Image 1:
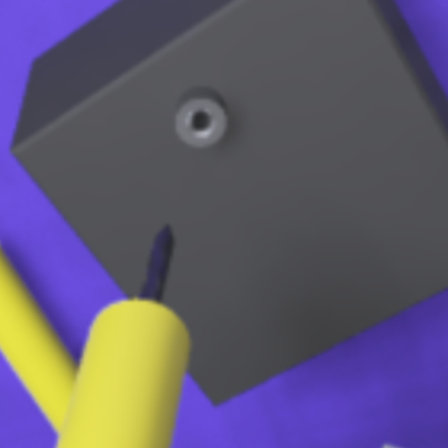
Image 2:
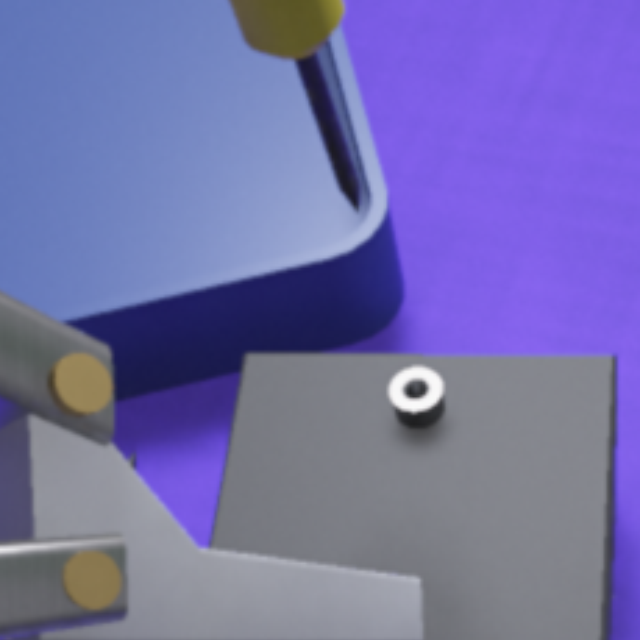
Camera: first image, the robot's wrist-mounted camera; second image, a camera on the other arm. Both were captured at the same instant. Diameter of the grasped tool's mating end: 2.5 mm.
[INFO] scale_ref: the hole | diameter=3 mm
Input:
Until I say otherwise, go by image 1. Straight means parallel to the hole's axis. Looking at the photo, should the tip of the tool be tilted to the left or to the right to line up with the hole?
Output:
To the left.
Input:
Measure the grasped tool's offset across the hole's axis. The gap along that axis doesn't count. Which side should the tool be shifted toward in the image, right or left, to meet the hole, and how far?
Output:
Right, 3.8 mm
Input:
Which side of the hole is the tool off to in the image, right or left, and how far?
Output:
Left, 3.8 mm
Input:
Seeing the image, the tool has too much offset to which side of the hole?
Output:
The left
